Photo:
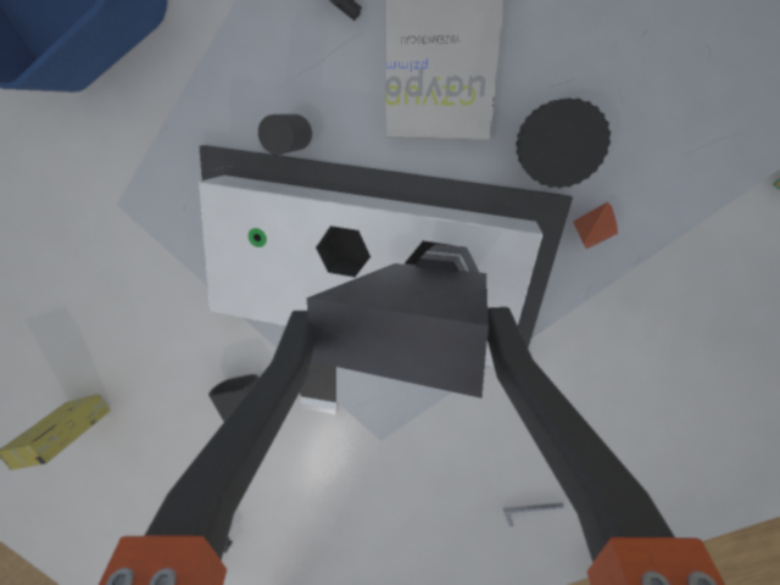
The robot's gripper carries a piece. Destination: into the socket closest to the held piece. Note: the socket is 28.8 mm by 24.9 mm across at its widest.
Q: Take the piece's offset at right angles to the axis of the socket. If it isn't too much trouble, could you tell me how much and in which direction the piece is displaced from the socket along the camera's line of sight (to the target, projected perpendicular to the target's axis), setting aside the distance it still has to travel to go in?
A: 2.1 mm toward the camera
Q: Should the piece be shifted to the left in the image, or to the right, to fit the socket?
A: It should be shifted to the left.
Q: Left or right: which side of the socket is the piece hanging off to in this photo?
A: right
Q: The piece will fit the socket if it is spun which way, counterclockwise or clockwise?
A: clockwise
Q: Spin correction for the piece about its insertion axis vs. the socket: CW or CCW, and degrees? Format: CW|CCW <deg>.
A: CW 8
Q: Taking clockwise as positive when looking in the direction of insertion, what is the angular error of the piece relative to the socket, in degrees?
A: -8°
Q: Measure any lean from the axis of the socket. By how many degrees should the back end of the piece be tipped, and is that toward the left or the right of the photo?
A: 11°, toward the right.
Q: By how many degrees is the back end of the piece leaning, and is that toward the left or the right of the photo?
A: 11°, toward the left.
